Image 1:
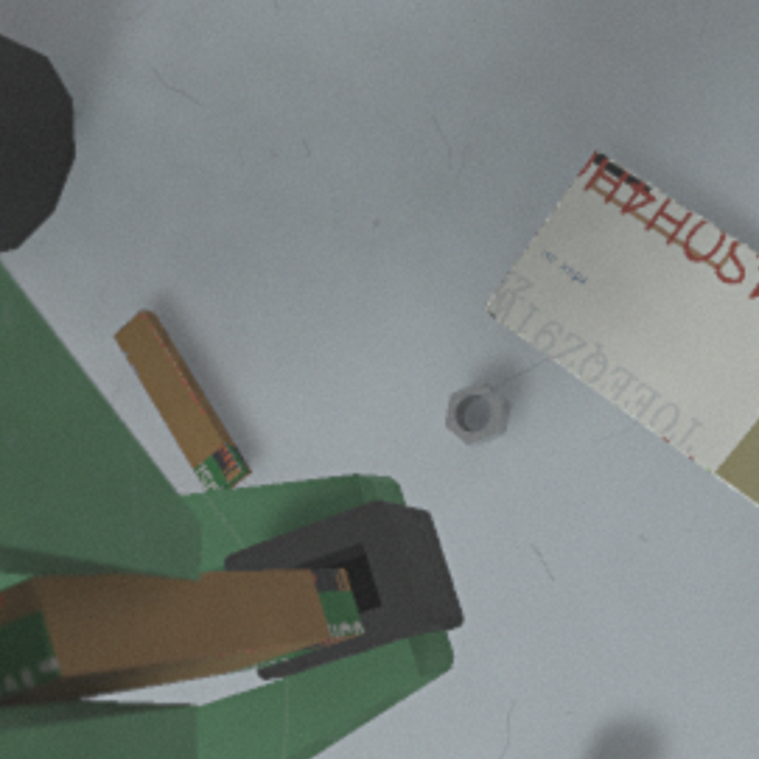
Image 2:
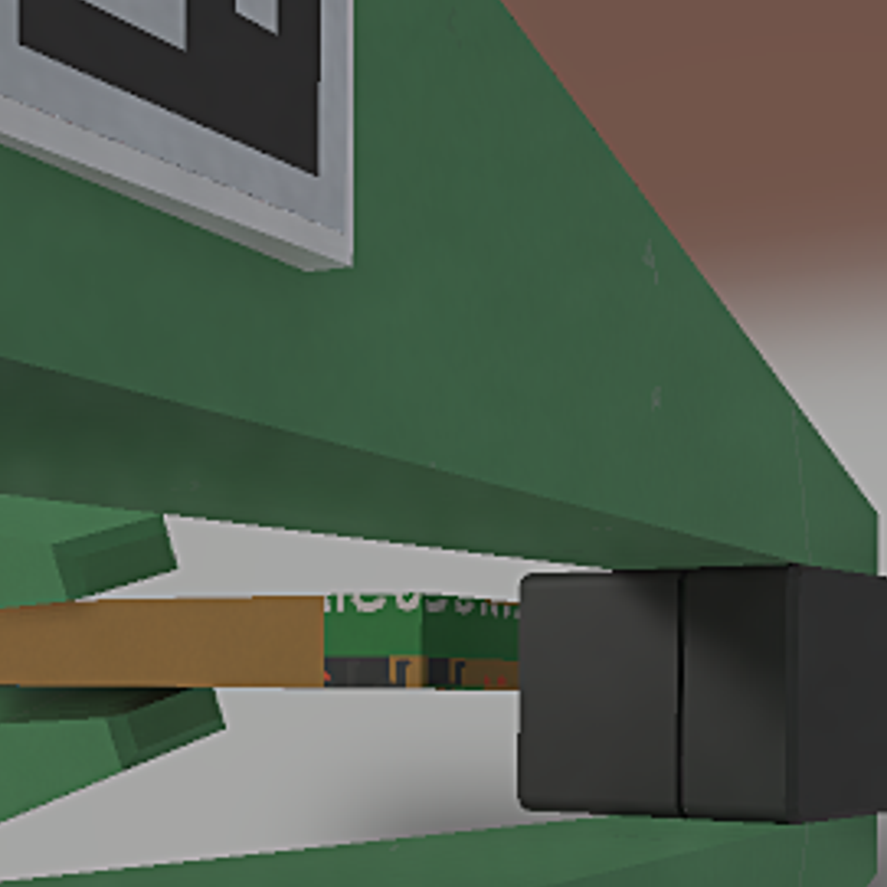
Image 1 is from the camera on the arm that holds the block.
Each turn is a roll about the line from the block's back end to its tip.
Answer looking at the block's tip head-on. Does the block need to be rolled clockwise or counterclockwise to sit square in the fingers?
Counterclockwise
